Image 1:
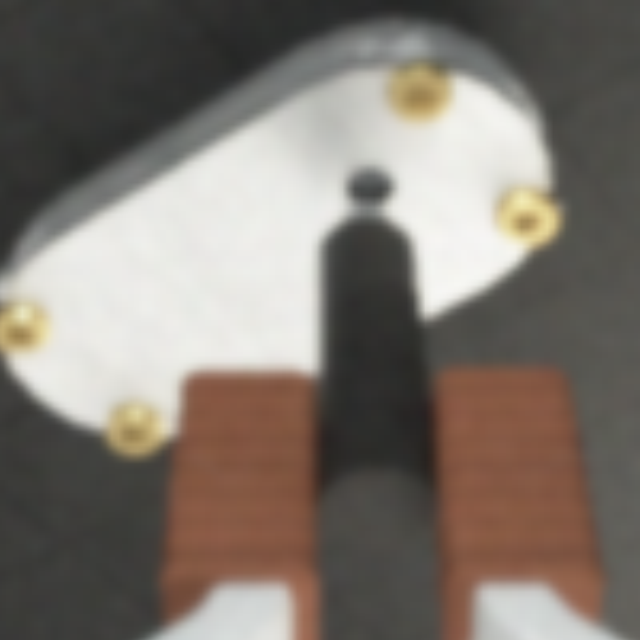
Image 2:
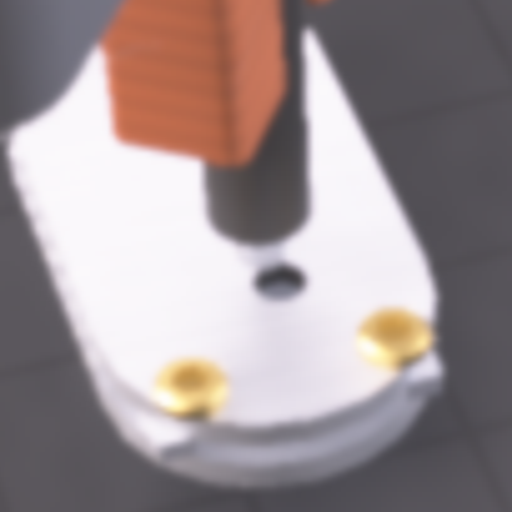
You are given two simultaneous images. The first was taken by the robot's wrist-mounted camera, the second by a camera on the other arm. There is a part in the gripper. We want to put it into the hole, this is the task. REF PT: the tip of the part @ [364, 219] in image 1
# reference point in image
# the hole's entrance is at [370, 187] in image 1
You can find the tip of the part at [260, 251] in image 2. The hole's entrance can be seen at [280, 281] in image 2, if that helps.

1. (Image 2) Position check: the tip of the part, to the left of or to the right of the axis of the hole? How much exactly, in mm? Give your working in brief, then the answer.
Tip at [260, 251], hole at [280, 281]
Gap along the axis ≈ 2.4 mm
Pushed straight in, it lands at [262, 272]
Its miss has a component of 17.7 px to the left
Scale that way ≈ 12.19 px/mm
Offset = 17.7 / 12.19 = 1.5 mm
Answer: left, 1.5 mm
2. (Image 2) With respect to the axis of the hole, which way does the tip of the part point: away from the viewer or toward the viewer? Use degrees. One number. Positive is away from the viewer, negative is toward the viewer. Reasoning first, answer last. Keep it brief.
Tip at [260, 251]
10 mm back along its center line: [255, 161]
If it were straight, that would be at [255, 160]
The difference has a component of 0.5 px toward the viewer
At about 8.56 px/mm, that's 0.5 / 8.56 = 0.1 mm
Its rear end leans asin(0.1 / 10) = 1° that way, so its tip points away from the viewer
Answer: 1
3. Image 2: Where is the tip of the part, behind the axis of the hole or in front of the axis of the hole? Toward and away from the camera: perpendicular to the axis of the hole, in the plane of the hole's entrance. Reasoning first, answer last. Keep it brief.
Image 2: tip at [260, 251], hole at [280, 281]
Image 1: tip at [364, 219], hole at [370, 187]
Let g be the gap along the axis, d the offset away from image 2's camera, and s the offset to the right in image 2
s ≈ -1.5 mm
In image 2 it looks 2.5 mm out along the axis: 0.71 g + 0.7 d = 2.5
In image 1 it looks -0.6 mm across the axis (right is positive): -0.95 d - 0.31 s = -0.6
Solving: g = 2.4 mm, d = 1.1 mm
Answer: behind
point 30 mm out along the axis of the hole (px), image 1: [380, 437]
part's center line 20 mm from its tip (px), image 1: [372, 380]
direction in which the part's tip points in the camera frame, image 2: [0.00, 0.66, 0.75]
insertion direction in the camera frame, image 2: [0.00, 0.66, 0.75]
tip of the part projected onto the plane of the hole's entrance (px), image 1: [364, 202]
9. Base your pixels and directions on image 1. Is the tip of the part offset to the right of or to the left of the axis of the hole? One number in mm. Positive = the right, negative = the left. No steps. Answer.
-0.6
